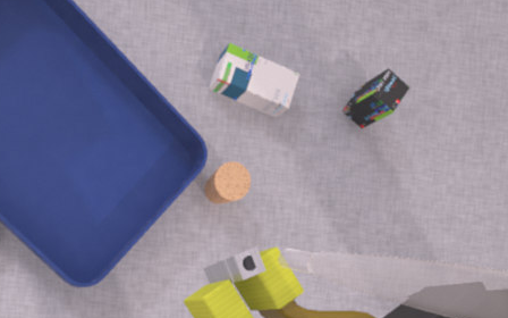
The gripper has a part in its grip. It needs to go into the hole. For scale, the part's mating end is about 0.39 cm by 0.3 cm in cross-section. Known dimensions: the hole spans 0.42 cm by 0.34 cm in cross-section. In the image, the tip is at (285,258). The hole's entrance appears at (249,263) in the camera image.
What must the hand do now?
Tilt the part's back end 20 degrees up in the image and 7 degrees toward the camera, pivoting on its tip. Roll it 2 degrees counterclockwise, as seen from its back end. Move the part 1.5 mm up in the image and 6.2 mm away from the camera. Then slide it straight in.
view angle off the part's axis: 42 degrees
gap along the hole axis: 28.3 mm
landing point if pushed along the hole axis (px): (230,275)
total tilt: 21 degrees
